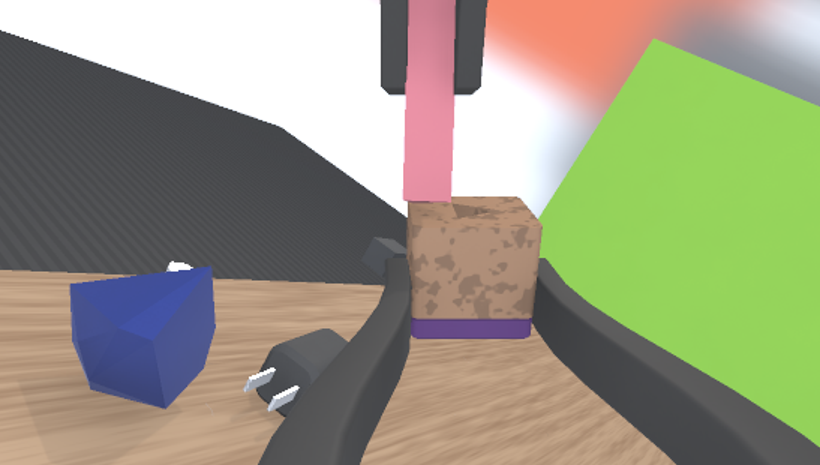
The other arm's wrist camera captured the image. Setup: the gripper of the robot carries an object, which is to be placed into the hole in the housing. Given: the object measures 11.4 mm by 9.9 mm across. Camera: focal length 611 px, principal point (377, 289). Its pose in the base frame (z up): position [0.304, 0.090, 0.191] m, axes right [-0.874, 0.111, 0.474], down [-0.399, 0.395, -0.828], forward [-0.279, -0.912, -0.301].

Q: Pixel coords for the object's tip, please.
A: (422, 202)
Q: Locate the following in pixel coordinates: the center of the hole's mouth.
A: (470, 210)
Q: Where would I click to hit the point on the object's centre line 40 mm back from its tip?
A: (428, 20)
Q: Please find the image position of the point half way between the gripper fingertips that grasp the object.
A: (429, 91)
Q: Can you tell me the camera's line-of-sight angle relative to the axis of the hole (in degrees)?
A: 74.1°
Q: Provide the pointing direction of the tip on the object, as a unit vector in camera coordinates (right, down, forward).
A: [-0.03, 1.00, 0.08]
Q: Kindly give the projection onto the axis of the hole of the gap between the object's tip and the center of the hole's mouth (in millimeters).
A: 2.2 mm
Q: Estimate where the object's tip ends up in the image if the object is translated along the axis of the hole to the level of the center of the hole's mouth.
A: (422, 211)
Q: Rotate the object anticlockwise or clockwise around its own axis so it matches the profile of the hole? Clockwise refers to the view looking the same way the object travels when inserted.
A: Anticlockwise
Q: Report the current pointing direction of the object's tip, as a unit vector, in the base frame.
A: [-0.40, 0.32, -0.86]
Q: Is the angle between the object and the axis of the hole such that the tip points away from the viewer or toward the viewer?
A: Toward
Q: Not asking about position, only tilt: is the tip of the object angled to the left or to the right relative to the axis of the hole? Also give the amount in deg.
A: Right, 0.7°
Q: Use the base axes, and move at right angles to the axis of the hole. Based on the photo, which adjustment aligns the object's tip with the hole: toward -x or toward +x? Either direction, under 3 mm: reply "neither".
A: -x
